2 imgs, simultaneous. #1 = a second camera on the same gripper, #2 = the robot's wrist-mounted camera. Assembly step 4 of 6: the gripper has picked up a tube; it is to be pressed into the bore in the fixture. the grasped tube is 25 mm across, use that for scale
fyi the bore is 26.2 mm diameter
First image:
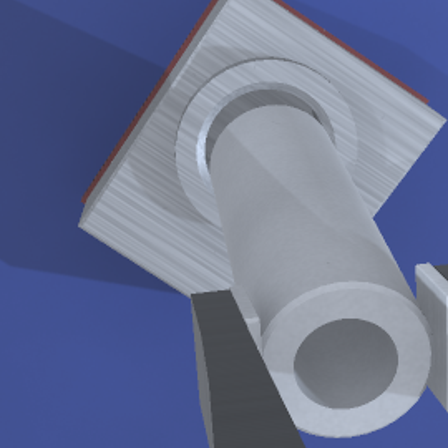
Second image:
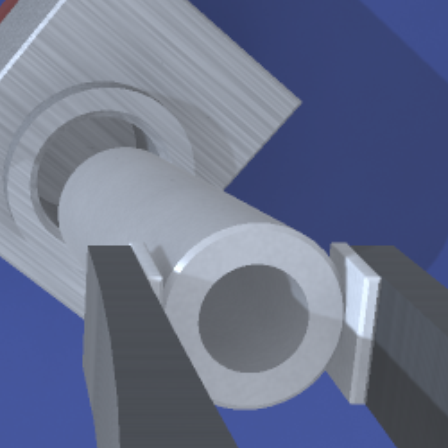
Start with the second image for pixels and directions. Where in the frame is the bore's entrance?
(101, 181)
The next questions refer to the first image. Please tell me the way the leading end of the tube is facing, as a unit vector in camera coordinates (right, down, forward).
[0.04, -0.45, 0.89]
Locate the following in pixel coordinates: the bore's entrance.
(265, 151)
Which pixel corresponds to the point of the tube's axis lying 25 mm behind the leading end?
(288, 210)
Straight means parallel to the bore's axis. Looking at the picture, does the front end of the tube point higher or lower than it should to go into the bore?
higher
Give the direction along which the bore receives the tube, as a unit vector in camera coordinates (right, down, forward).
[0.10, -0.32, 0.94]
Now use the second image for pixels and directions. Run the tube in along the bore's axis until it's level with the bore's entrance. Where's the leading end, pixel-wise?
(101, 184)
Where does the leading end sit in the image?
(122, 212)
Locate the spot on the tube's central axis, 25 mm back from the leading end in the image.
(151, 235)
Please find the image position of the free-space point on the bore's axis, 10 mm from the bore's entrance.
(112, 196)
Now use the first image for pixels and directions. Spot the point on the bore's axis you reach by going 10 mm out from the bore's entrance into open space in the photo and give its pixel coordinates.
(268, 160)
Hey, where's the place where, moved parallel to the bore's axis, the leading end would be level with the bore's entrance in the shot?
(265, 148)
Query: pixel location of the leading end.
(271, 165)
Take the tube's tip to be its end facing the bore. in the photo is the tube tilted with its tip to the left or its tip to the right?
left
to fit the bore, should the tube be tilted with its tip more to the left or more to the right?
right
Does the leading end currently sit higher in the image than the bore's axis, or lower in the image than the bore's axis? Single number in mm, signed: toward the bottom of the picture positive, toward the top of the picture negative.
-1
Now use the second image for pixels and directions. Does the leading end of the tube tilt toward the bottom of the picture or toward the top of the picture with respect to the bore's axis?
Down
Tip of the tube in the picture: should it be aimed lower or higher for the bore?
higher
